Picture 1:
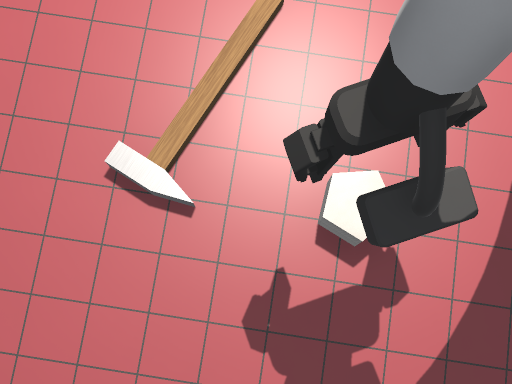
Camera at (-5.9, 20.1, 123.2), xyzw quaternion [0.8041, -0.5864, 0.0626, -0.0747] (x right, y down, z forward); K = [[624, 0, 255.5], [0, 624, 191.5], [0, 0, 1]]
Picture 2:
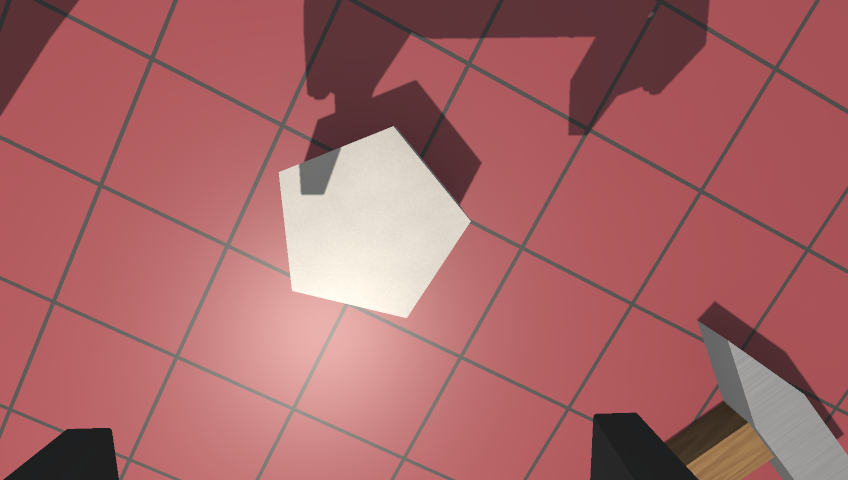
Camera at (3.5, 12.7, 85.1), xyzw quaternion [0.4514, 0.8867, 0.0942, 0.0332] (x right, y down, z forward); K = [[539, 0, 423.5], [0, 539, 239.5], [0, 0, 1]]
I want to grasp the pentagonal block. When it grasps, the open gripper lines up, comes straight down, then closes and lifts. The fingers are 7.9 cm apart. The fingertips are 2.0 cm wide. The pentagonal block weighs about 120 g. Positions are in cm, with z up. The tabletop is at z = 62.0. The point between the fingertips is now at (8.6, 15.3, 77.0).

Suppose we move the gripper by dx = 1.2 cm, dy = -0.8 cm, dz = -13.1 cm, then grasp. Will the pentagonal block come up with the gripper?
Yes

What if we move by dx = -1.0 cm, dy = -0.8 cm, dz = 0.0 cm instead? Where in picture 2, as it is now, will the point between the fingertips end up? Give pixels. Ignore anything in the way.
(352, 408)
